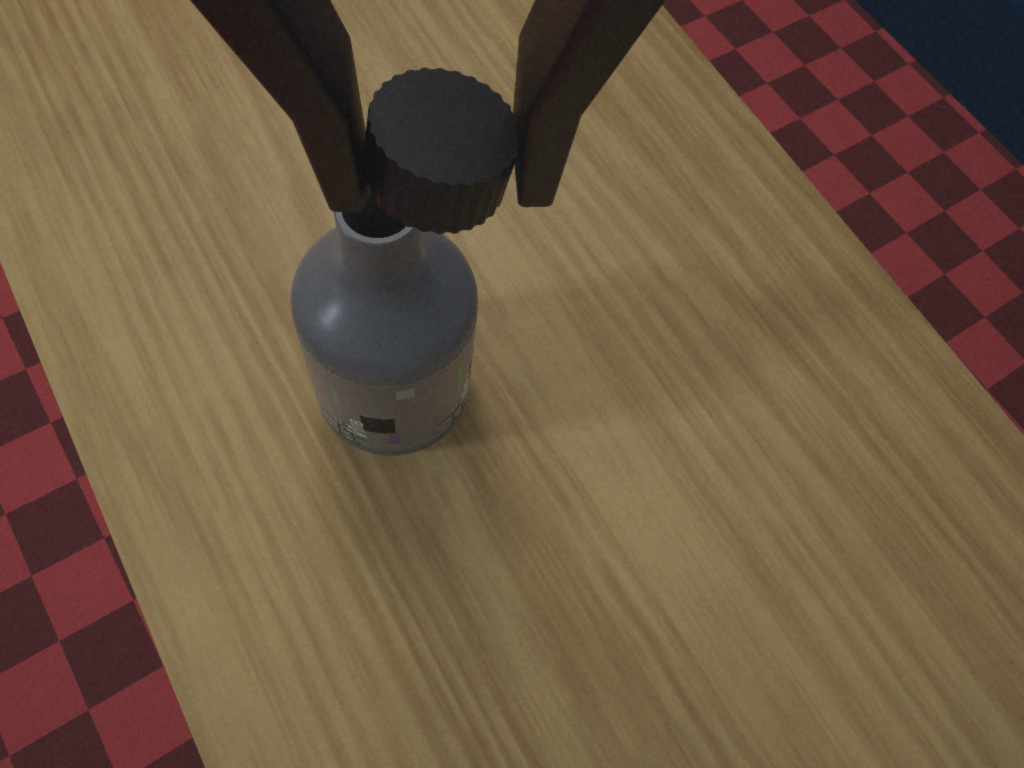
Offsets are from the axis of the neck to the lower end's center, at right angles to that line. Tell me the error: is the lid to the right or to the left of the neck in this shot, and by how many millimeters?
To the right, 9.7 millimeters
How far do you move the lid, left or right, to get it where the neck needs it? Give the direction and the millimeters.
9.7 mm left
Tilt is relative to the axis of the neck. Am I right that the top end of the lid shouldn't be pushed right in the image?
Yes
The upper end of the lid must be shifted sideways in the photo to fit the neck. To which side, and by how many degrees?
Left, 8°
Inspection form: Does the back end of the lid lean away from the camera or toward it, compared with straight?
The back end leans 3° away from the camera.
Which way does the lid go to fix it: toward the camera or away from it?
Away from the camera, 9.0 mm.
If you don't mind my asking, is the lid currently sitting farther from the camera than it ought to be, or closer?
closer
